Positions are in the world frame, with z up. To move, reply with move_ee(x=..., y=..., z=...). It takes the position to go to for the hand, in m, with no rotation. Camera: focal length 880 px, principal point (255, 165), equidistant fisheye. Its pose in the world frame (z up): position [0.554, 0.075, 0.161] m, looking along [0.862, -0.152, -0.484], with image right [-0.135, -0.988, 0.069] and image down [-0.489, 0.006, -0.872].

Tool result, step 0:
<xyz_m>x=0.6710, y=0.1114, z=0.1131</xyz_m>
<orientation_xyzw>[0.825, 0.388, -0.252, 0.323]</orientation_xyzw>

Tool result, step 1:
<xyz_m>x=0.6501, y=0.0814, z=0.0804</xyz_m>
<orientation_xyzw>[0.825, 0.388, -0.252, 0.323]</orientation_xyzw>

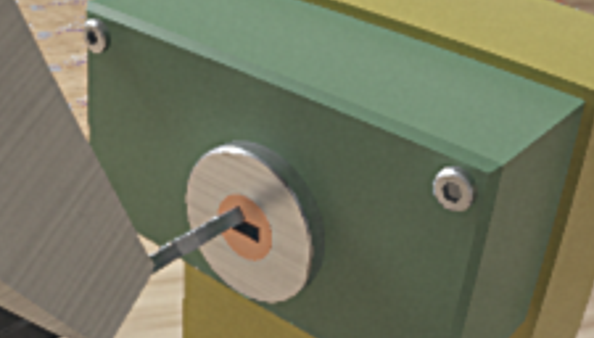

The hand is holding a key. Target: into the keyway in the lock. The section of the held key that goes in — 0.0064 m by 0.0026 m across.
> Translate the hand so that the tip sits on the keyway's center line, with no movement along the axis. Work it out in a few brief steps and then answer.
Now at x=0.6501, y=0.0814, z=0.0804
Move by x=0.0000, y=0.0000, z=-0.0036
x: 0.6501 + 0.0000 = 0.6501
y: 0.0814 + 0.0000 = 0.0814
z: 0.0804 - 0.0036 = 0.0768
Answer: move_ee(x=0.6501, y=0.0814, z=0.0768)
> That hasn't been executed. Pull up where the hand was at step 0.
x=0.6710, y=0.1114, z=0.1131
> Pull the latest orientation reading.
[0.825, 0.388, -0.252, 0.323]
